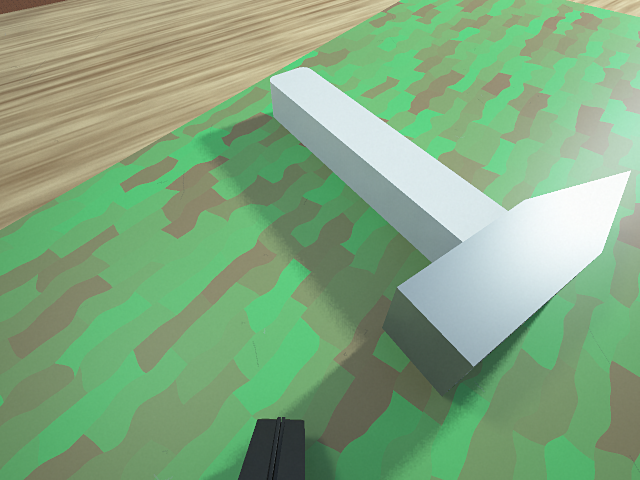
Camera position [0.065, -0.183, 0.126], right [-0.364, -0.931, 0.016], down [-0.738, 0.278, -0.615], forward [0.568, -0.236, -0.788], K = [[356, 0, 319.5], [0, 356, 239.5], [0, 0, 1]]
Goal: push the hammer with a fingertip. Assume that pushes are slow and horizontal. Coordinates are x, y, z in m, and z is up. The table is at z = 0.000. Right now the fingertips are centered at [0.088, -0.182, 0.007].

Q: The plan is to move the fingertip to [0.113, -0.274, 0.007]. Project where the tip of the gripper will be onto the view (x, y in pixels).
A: [482, 271]

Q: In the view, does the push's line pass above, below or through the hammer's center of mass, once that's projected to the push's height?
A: Through it

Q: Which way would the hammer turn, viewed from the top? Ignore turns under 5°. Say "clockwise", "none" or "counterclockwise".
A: none
